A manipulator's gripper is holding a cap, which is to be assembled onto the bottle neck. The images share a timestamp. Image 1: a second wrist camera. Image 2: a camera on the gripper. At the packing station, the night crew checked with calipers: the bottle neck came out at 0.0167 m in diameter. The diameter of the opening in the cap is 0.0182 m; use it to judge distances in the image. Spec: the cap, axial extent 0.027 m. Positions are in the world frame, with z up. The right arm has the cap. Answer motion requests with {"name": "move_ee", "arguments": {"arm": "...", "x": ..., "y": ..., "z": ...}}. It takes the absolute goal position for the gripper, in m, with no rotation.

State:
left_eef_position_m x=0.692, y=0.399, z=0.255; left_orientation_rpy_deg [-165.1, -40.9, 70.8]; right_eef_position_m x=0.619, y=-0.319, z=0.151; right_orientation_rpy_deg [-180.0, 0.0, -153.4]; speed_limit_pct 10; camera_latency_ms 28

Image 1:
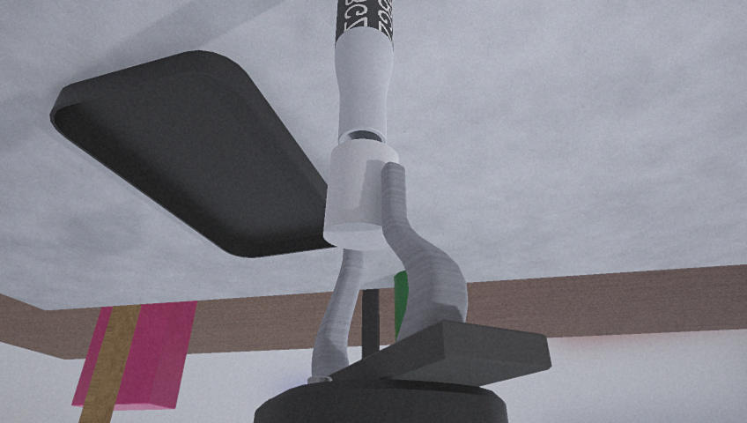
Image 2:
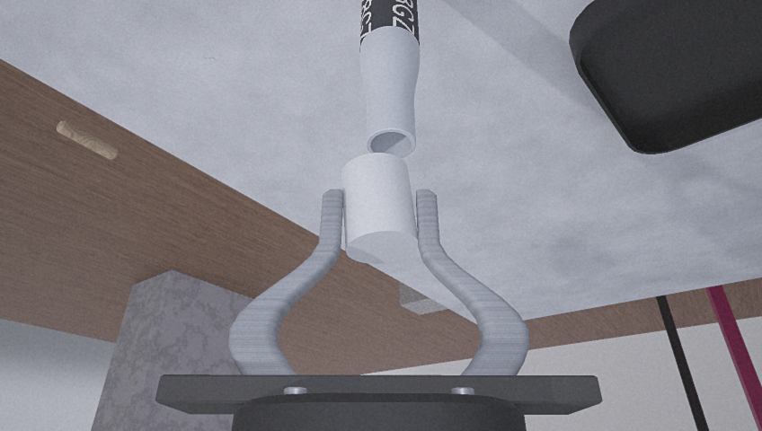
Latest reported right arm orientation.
[-180.0, 0.0, -153.4]
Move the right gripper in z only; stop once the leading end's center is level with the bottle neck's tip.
{"name": "move_ee", "arguments": {"arm": "right", "x": 0.619, "y": -0.319, "z": 0.141}}
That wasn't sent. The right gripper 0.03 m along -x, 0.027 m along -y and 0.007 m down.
{"name": "move_ee", "arguments": {"arm": "right", "x": 0.589, "y": -0.346, "z": 0.144}}
